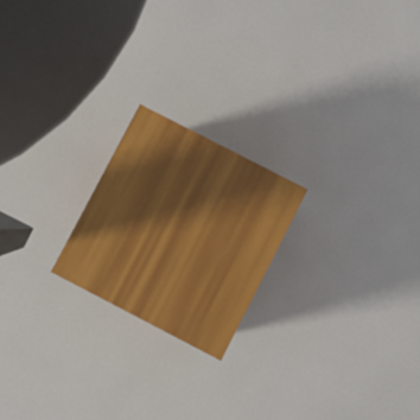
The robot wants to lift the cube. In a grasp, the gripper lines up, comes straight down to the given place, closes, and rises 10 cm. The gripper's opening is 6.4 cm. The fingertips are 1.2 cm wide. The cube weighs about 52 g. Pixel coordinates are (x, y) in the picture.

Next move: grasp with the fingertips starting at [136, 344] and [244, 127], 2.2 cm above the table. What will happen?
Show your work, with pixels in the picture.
Way in: clear.
The fingers overlap it by 2.2 cm from their tips.
Width at the pads: 4.4 cm
Once gripped, the pads press on it head-on.
Weight: about 52 g
Center of mass: [186, 232], 0.2 cm horizontally from the middle of where it's gripped
The pads can hold that.
Answer: It's held firmly, and lifts cleanly.
